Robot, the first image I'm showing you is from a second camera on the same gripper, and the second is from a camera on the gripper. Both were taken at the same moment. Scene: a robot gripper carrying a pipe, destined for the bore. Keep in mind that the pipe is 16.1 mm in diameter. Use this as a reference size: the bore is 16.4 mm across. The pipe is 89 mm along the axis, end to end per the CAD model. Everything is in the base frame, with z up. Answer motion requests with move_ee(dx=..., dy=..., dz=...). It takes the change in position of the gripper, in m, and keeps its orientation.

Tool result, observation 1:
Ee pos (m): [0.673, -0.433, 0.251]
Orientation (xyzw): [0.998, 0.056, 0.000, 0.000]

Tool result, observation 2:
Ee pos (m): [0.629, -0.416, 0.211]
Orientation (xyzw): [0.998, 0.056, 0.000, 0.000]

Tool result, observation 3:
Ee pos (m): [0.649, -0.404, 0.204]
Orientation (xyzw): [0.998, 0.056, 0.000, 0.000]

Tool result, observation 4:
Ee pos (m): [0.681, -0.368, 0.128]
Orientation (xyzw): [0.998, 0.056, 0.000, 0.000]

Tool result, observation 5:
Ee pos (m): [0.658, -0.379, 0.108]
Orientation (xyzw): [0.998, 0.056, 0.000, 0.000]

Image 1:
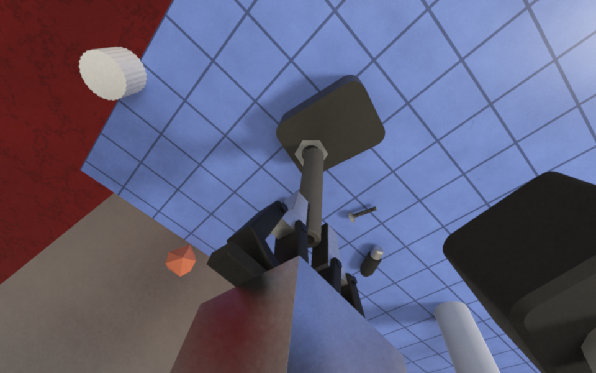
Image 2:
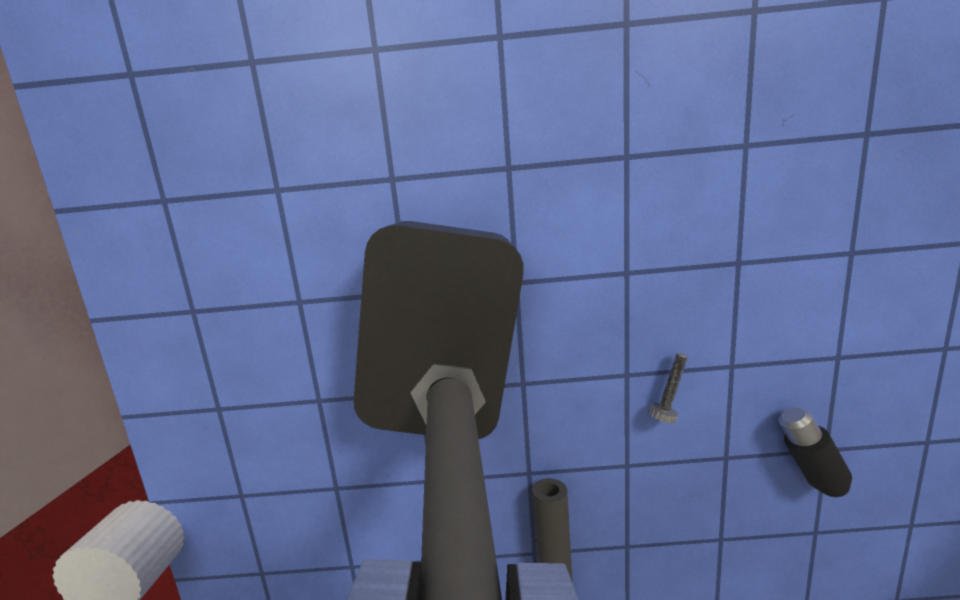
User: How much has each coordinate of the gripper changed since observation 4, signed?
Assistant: [-0.023, -0.011, -0.020]
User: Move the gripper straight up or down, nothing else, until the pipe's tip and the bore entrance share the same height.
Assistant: move_ee(dx=0.000, dy=0.000, dz=-0.006)
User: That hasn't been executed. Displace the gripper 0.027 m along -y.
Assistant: move_ee(dx=0.000, dy=-0.027, dz=0.000)
